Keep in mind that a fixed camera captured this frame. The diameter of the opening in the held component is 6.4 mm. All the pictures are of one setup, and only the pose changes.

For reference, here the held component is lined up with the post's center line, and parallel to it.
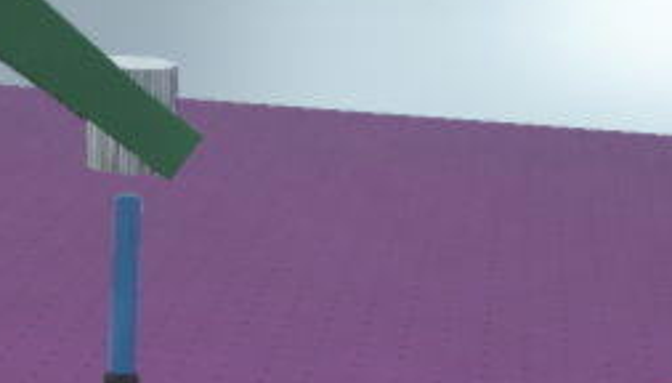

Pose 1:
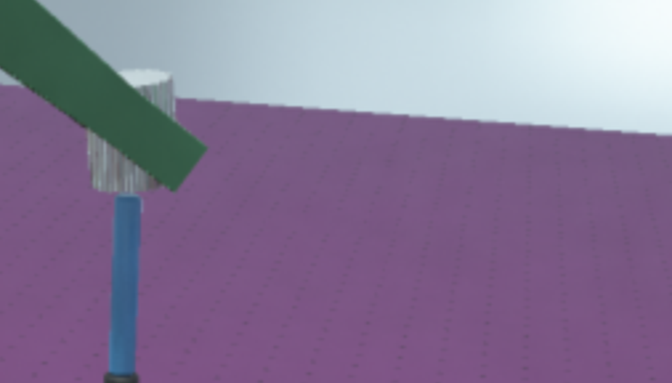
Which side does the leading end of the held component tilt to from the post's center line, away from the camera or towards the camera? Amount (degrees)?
Away, 3°
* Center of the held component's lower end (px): [136, 181]
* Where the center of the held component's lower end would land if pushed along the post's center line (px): [135, 197]

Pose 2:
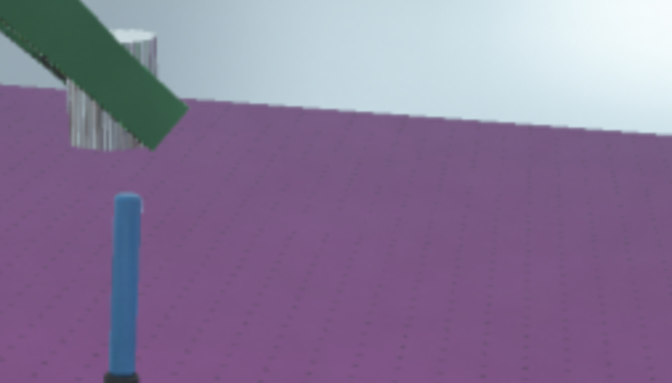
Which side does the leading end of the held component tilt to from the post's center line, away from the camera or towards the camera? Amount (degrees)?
Away, 2°
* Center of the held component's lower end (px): [115, 140]
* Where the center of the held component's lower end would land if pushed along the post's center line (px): [113, 195]

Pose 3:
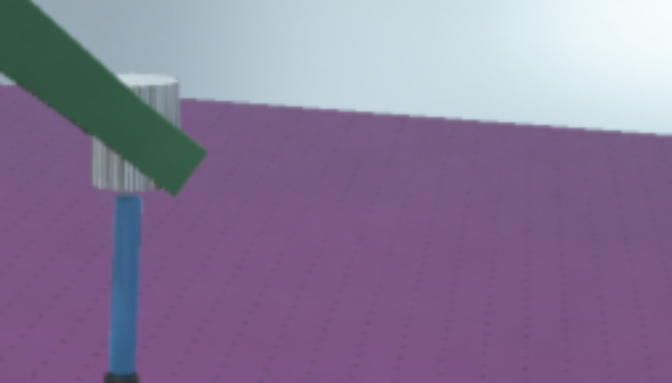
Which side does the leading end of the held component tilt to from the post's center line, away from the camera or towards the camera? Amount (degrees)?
Towards, 1°
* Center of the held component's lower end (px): [135, 183]
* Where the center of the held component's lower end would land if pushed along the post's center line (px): [134, 194]

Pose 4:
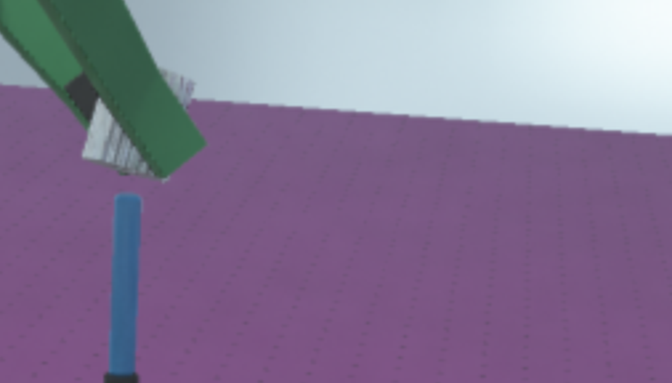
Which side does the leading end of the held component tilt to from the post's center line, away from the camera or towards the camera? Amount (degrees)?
Towards, 15°
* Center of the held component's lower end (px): [124, 169]
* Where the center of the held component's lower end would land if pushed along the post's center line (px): [124, 191]

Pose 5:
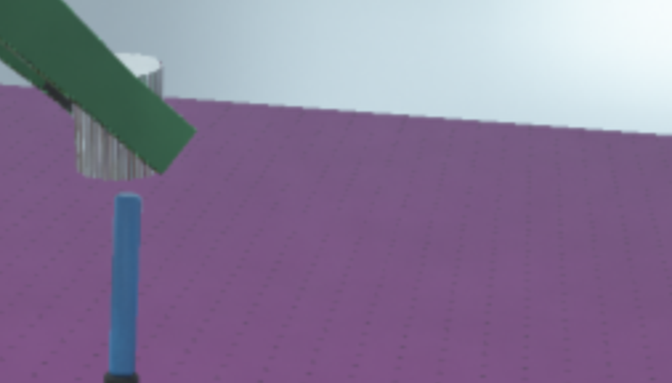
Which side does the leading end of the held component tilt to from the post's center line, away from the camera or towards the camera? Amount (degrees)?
Away, 8°
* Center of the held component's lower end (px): [121, 165]
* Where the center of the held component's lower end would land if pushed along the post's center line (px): [120, 194]

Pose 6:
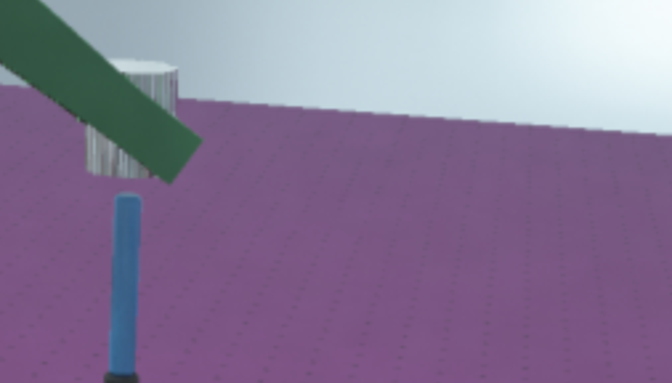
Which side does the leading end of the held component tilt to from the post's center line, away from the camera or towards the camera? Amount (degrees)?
0°
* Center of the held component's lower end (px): [129, 169]
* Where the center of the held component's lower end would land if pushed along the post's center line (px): [128, 194]

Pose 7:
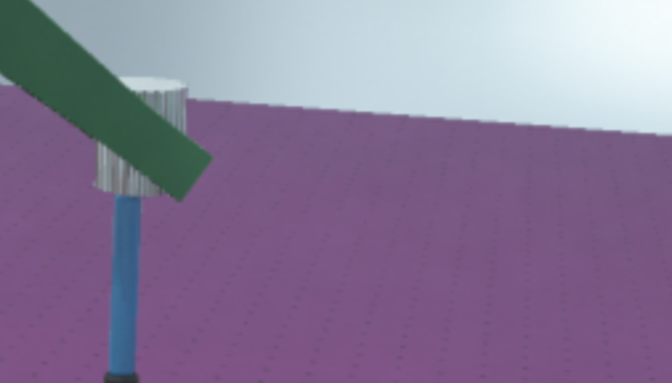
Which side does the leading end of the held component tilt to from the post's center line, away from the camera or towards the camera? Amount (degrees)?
0°
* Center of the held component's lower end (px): [139, 186]
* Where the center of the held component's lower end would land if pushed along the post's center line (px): [139, 194]
